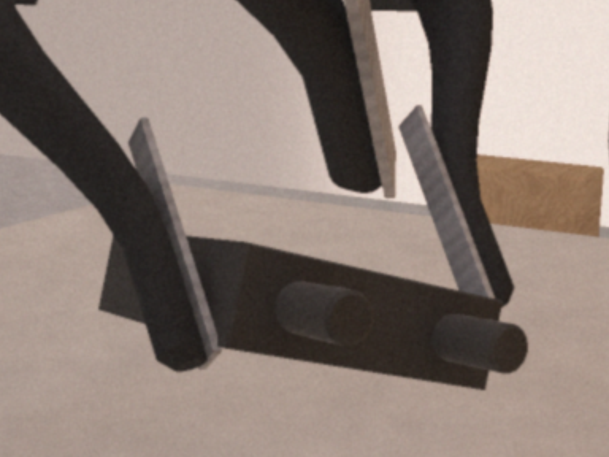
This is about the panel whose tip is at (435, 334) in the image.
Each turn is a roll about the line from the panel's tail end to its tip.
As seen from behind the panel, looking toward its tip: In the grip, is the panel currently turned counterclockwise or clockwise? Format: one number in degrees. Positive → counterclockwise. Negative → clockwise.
18
